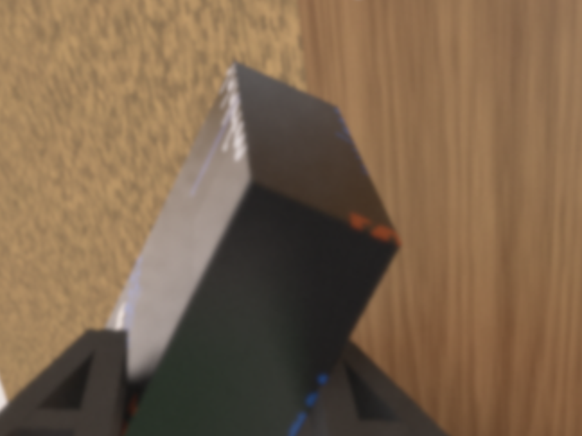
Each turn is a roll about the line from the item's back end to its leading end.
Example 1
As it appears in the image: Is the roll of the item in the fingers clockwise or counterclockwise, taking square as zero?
Clockwise
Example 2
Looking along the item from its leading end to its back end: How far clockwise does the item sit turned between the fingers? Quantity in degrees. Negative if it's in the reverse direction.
-23
